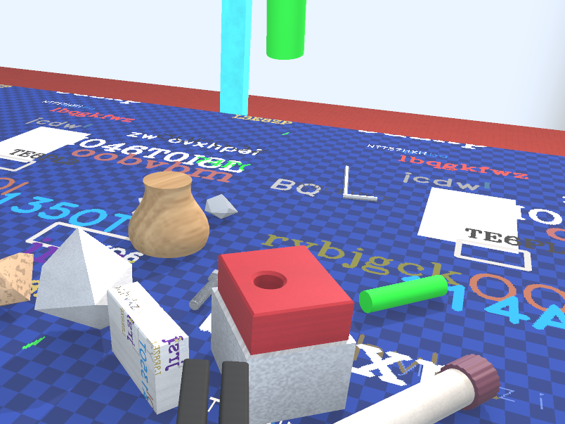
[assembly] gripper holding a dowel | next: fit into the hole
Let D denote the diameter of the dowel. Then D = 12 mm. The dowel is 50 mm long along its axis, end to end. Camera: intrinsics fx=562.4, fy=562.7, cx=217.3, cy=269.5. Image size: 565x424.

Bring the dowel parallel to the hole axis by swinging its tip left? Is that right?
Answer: Yes
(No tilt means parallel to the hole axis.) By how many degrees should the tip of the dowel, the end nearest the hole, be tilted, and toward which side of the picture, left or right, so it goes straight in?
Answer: 3° to the left
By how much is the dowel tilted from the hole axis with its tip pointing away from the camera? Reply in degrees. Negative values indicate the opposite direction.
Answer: 10
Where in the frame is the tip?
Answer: (285, 53)
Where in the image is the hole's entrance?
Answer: (268, 279)
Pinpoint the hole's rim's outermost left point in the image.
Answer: (253, 278)
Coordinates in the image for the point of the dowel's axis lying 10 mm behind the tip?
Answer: (285, 20)
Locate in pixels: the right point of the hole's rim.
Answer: (284, 280)
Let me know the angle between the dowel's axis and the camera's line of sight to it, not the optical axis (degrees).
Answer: 71
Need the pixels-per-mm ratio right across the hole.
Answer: 2.5
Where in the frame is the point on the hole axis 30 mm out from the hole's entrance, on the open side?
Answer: (273, 210)
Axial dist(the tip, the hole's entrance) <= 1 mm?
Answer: No
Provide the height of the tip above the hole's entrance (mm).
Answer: 86
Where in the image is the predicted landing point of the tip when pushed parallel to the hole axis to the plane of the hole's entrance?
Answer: (268, 281)
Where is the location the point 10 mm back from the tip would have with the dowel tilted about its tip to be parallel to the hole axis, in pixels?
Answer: (287, 19)
